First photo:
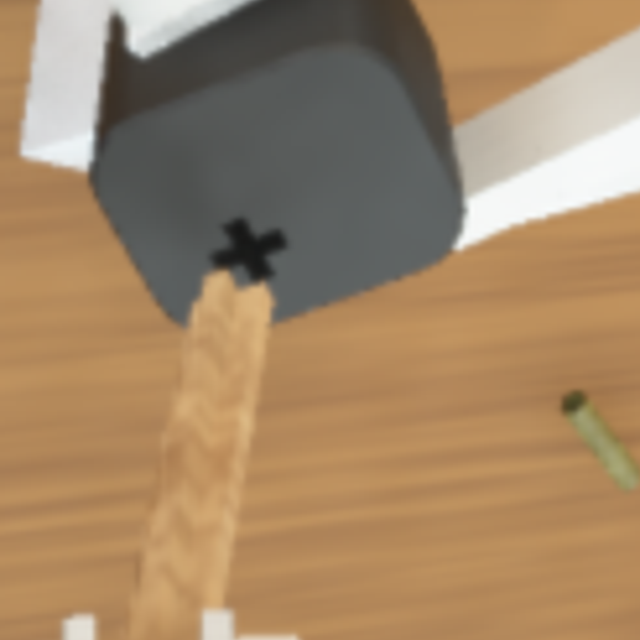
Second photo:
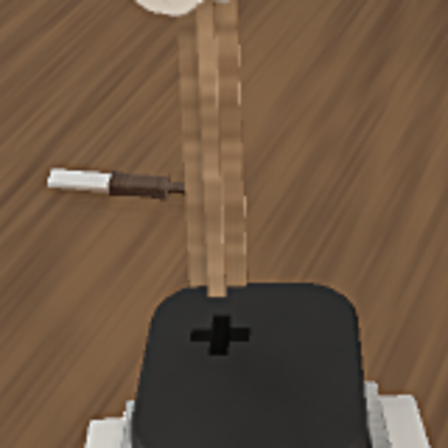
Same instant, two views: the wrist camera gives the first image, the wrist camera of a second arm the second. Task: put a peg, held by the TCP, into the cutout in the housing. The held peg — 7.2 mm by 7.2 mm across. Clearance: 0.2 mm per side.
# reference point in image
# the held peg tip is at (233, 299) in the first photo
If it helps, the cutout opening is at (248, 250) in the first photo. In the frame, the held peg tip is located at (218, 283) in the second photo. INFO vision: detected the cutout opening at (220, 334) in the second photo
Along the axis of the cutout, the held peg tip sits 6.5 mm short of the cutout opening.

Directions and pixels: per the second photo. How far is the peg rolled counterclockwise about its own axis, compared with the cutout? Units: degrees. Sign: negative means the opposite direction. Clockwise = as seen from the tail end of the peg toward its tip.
1
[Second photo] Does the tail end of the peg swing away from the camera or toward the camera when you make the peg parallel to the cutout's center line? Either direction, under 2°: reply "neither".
toward
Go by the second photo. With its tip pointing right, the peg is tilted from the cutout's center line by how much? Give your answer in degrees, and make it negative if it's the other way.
-1
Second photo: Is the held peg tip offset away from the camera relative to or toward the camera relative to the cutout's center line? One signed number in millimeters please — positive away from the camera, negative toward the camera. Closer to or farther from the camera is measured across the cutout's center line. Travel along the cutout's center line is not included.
1.5
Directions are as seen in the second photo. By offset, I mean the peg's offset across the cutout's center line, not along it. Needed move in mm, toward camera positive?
1.5 mm
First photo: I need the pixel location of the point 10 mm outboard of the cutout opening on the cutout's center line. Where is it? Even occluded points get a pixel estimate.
(249, 319)
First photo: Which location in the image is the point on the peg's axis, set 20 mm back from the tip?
(201, 465)
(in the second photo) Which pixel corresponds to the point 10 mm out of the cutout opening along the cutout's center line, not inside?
(216, 268)
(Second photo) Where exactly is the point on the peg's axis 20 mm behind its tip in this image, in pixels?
(212, 134)
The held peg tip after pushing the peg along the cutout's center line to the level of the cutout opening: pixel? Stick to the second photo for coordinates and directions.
(221, 326)
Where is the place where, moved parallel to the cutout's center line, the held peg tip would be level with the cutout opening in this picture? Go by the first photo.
(233, 255)
